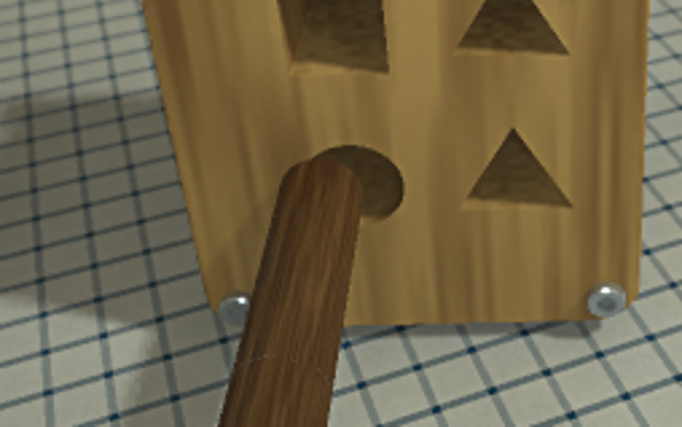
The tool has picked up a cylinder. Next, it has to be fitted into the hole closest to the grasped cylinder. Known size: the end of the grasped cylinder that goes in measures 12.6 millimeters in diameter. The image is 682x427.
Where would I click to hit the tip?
(321, 192)
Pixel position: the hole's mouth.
(352, 186)
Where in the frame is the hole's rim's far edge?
(344, 225)
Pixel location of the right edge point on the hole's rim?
(403, 196)
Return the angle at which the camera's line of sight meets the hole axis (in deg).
39
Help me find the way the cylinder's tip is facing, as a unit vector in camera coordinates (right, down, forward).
[0.00, -0.50, 0.87]
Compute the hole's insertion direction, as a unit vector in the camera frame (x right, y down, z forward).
[0.00, -0.50, 0.87]
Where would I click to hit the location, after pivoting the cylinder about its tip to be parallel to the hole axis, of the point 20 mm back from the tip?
(301, 285)
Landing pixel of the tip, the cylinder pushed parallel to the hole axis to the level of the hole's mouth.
(323, 186)
